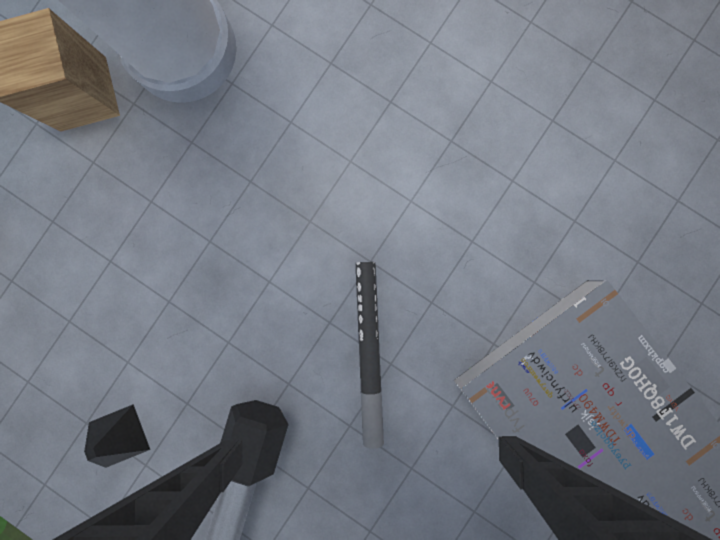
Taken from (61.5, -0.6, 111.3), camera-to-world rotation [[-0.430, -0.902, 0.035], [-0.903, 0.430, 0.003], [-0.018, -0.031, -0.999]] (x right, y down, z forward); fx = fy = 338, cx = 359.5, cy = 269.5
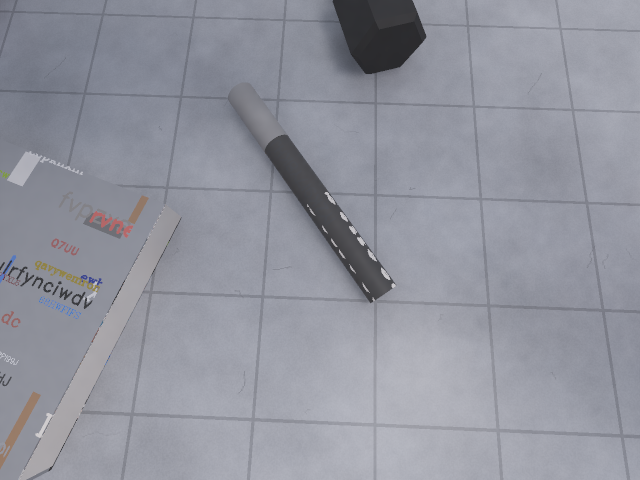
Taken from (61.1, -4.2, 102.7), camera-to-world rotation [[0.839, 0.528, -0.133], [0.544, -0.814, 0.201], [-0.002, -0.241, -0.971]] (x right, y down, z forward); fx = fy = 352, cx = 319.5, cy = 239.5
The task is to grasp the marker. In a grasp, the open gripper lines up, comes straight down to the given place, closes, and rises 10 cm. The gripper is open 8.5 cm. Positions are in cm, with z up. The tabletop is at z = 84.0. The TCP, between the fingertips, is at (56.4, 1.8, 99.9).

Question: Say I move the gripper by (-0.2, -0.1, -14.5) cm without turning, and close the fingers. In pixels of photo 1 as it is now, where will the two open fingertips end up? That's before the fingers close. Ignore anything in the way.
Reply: (314, 357) and (426, 355)

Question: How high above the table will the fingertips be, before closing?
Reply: 1.4 cm

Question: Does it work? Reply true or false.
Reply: false

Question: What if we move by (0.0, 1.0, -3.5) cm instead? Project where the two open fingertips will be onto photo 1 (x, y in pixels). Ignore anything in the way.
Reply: (251, 421) and (446, 418)

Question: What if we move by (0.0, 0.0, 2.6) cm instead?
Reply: (206, 502) and (538, 499)
